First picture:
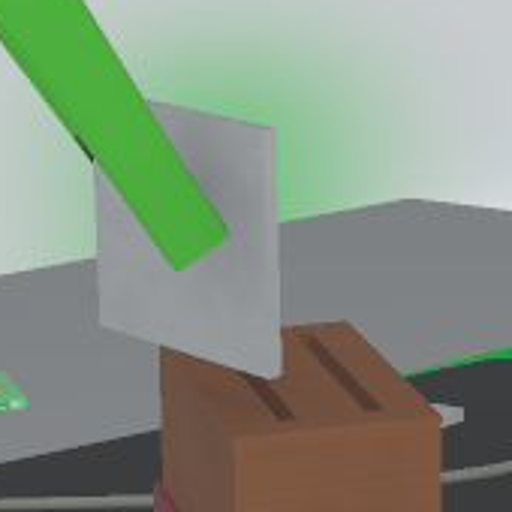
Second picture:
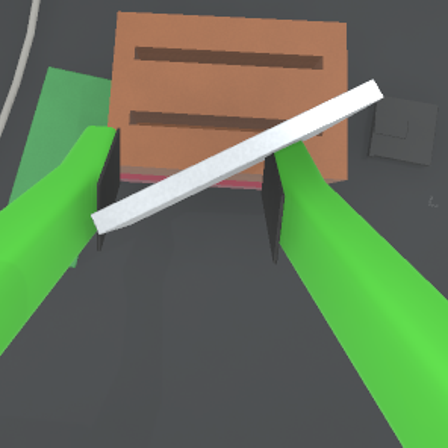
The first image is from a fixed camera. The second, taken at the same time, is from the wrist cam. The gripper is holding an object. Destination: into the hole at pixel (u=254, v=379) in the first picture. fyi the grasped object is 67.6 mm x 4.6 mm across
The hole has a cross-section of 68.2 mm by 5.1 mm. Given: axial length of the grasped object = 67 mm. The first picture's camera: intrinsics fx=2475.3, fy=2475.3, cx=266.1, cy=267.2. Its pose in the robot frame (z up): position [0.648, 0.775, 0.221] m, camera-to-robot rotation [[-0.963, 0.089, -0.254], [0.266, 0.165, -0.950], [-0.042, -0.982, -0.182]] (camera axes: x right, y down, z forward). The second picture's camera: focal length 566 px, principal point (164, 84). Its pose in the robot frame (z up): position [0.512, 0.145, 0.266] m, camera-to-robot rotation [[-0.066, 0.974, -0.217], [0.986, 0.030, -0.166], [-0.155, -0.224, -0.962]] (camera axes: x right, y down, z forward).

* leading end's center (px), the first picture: (187, 350)
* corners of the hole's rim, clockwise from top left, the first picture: (214, 342), (231, 340), (297, 419), (279, 421)
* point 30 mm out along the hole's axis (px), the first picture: (252, 274)
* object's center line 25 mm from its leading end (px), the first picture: (185, 262)
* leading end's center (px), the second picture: (221, 173)
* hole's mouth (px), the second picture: (225, 123)
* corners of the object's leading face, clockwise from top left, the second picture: (125, 211), (309, 122), (315, 135), (131, 224)
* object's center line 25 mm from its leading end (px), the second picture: (226, 168)
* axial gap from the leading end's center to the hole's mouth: 10 mm
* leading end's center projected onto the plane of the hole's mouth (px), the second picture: (219, 175)
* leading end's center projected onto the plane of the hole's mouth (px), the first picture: (188, 384)
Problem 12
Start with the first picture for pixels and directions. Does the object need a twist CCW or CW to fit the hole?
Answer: It needs a 29° twist CW.
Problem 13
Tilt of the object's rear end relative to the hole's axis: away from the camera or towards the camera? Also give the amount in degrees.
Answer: 0°
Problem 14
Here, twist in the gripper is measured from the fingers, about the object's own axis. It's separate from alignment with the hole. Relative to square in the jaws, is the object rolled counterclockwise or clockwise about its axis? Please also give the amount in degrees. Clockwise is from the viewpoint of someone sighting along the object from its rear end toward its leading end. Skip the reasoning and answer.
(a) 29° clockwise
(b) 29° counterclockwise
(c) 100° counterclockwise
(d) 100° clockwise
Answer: b
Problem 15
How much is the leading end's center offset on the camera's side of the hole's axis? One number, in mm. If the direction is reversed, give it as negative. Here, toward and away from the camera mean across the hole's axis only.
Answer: 3
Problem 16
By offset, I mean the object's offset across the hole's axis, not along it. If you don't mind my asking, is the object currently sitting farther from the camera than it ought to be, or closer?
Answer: closer
